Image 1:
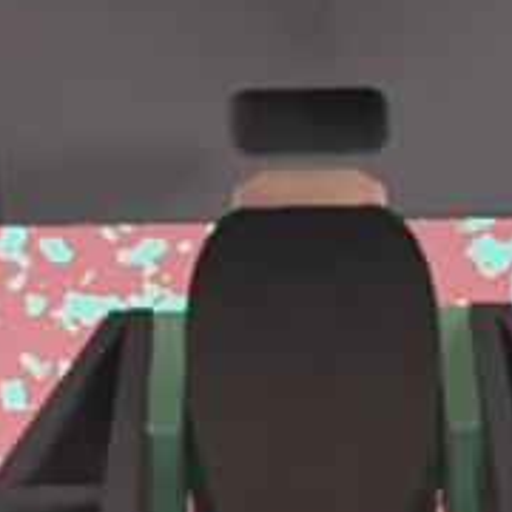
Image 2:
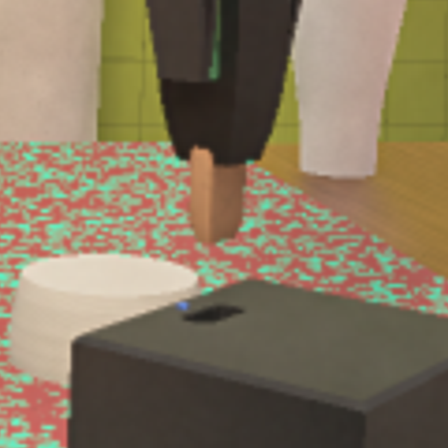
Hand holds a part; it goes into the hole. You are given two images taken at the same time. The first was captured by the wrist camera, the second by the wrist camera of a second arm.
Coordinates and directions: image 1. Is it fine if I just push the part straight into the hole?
Yes. It's lined up and straight, so slide it straight in.

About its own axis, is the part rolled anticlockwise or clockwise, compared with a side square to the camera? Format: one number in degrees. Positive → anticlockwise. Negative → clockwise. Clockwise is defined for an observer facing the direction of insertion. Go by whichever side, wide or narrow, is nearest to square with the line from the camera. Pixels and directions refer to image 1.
0

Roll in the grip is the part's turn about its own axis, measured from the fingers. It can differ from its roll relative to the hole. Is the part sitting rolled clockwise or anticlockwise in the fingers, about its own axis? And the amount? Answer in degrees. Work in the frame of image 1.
0°
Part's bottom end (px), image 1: (309,187)
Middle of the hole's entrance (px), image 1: (308,122)
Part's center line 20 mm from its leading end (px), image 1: (311,316)
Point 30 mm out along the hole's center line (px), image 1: (311,304)
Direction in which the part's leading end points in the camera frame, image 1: [0.00, -0.51, 0.86]
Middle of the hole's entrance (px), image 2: (213,313)
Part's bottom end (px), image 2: (216,239)
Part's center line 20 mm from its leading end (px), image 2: (220,113)
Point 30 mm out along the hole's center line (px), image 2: (220,124)
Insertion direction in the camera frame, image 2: [-0.04, 1.00, -0.04]
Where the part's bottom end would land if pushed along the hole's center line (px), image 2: (213,313)
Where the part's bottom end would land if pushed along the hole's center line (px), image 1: (308,122)
